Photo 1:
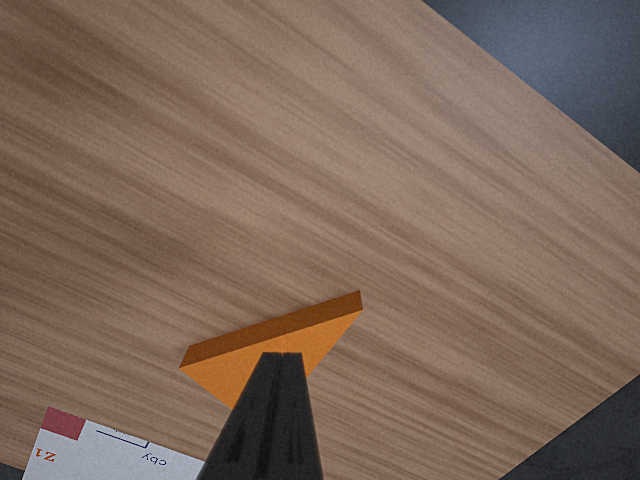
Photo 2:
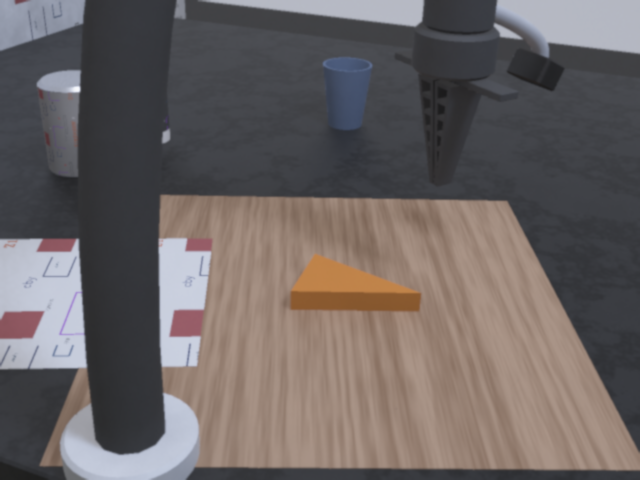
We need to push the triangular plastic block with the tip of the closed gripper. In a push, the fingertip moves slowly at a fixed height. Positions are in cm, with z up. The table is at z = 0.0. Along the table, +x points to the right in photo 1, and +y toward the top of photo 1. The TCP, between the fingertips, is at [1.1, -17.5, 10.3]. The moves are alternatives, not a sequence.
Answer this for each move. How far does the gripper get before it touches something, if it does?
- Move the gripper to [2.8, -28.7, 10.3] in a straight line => All the way
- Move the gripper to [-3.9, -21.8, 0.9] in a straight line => All the way
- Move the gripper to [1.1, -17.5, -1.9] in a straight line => About 10.3 cm
